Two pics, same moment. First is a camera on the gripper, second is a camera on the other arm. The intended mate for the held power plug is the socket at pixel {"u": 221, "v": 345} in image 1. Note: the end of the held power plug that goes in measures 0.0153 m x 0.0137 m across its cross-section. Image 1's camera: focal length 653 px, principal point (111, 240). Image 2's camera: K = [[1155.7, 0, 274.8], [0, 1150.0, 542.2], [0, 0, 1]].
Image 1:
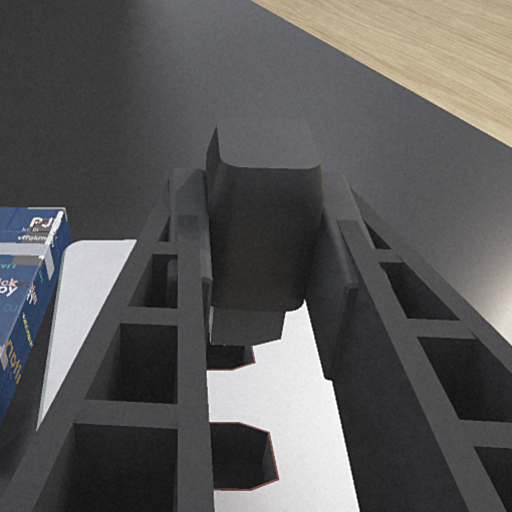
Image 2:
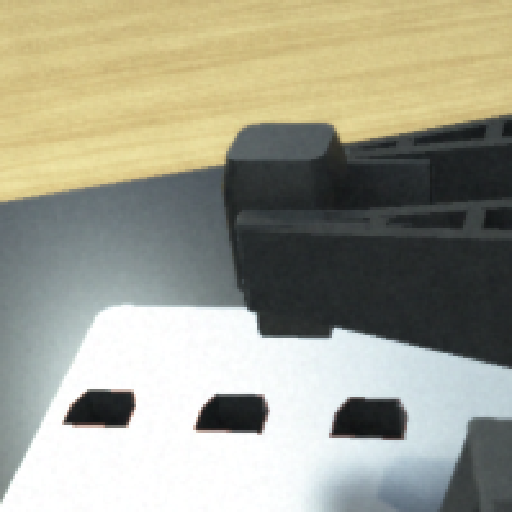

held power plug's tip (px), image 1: (243, 320)
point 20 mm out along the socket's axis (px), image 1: (228, 282)
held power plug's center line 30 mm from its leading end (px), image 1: (259, 191)
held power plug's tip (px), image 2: (301, 320)
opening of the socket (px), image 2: (233, 412)
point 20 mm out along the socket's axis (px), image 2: (223, 339)
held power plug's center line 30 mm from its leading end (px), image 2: (286, 189)
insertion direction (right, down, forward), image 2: [0.09, 0.72, 0.69]
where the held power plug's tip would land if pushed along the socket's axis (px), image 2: (309, 414)
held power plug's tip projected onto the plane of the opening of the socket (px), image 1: (232, 401)
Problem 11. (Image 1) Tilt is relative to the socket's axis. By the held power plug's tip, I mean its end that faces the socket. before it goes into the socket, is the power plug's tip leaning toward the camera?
yes
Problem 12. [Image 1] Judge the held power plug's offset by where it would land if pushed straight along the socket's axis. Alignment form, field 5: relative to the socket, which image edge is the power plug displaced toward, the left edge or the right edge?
Right edge
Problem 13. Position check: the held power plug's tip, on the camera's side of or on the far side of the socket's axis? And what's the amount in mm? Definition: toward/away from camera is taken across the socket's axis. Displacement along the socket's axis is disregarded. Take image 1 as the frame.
camera's side, 17.1 mm
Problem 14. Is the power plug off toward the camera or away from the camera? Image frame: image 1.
toward the camera
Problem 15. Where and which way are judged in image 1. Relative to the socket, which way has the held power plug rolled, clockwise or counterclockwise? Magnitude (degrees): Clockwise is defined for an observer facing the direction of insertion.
clockwise, 3°
